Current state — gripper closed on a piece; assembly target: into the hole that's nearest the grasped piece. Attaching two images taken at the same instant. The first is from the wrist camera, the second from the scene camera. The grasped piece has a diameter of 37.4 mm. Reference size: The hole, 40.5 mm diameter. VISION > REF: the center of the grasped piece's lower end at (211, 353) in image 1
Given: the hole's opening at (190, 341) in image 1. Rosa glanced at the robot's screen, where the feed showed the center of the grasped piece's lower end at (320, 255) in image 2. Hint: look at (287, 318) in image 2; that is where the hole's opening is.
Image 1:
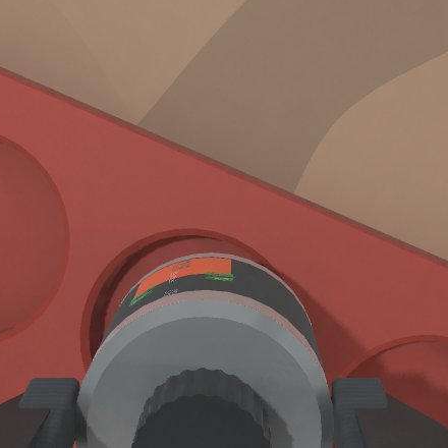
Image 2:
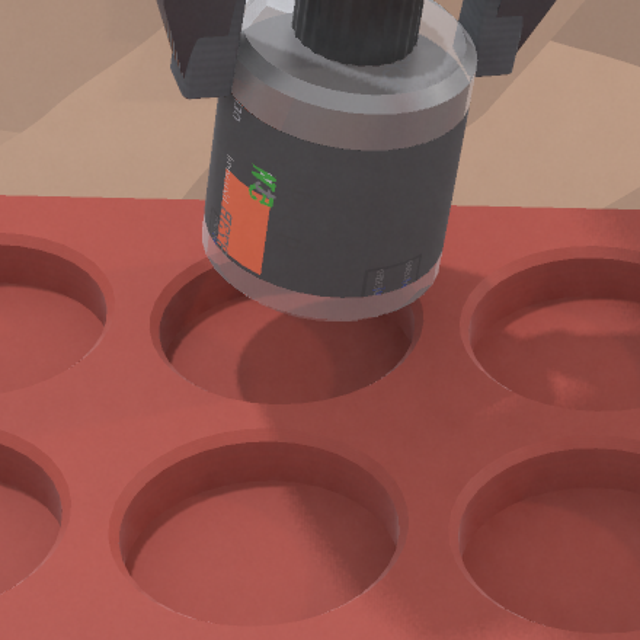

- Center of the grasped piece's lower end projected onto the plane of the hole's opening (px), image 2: (322, 310)
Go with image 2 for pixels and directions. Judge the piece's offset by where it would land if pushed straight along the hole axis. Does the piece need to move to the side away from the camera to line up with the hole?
No
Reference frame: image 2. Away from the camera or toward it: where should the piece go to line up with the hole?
Toward it
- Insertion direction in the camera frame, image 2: [-0.03, 0.78, 0.62]
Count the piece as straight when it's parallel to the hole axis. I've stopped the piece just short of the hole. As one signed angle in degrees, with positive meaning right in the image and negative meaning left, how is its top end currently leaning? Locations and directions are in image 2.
9°
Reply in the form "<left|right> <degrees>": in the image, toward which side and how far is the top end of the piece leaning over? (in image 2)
right 9
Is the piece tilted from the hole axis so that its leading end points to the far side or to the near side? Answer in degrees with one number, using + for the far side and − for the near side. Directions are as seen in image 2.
1
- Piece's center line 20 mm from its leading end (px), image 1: (208, 386)
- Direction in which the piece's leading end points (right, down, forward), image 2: [-0.18, 0.77, 0.61]
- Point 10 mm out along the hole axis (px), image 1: (179, 352)
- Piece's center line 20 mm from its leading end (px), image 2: (336, 151)
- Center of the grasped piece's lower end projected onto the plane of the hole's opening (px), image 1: (220, 341)
